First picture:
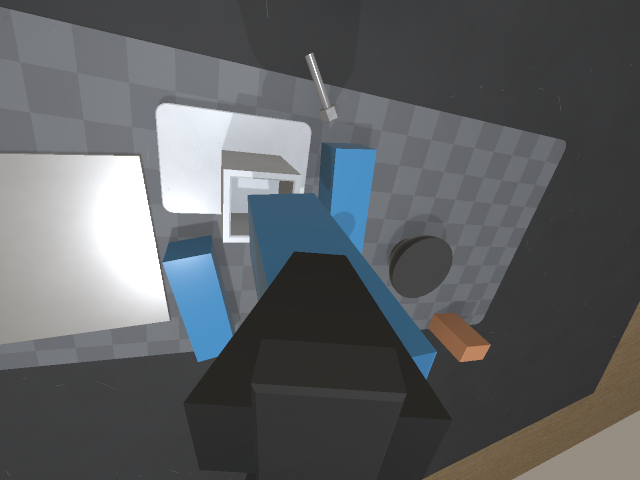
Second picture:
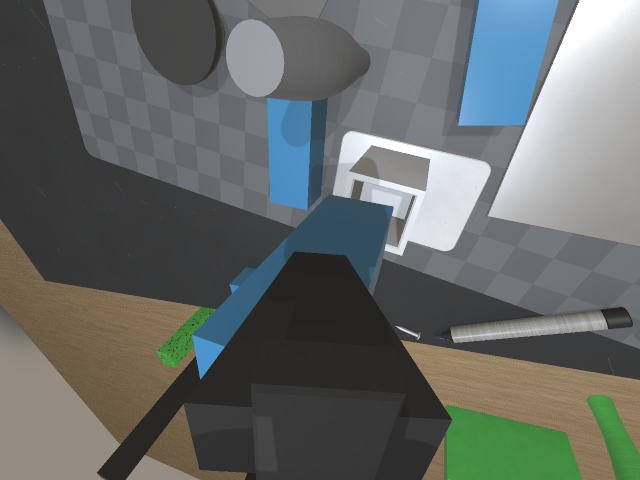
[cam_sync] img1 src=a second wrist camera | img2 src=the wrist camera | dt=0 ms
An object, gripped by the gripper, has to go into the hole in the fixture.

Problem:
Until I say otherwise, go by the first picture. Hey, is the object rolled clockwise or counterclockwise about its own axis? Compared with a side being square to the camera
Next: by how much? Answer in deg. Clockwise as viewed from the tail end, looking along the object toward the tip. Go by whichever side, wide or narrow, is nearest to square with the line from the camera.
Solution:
clockwise, 20 degrees
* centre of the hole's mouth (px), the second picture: [376, 215]
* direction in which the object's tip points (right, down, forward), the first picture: [-0.29, -0.48, 0.83]
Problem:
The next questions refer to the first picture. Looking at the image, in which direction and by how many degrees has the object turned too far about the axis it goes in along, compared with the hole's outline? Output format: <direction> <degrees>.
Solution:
counterclockwise 5
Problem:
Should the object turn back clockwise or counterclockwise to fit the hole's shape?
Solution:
clockwise
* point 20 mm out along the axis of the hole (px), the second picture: [370, 230]
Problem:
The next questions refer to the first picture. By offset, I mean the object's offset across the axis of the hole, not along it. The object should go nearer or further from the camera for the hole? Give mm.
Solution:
Nearer, 3.4 mm.
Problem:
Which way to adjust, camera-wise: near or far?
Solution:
Near.
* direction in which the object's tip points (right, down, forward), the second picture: [0.32, -0.43, 0.84]
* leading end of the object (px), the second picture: [355, 229]
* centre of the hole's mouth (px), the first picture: [262, 209]
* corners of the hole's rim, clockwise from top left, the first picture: [231, 177], [293, 181], [288, 236], [230, 236]
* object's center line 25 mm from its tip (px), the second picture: [344, 250]
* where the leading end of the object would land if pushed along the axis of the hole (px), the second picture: [365, 212]
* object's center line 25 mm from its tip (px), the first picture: [290, 246]
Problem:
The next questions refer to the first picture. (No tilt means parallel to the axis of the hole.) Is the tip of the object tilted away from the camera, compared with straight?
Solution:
No
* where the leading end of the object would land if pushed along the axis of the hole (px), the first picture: [273, 209]
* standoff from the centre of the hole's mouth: 24.0 mm
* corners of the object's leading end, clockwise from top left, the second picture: [328, 194], [393, 206], [381, 263], [323, 249]
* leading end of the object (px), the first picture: [281, 224]
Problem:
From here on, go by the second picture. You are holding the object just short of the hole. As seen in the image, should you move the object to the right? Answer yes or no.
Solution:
Yes
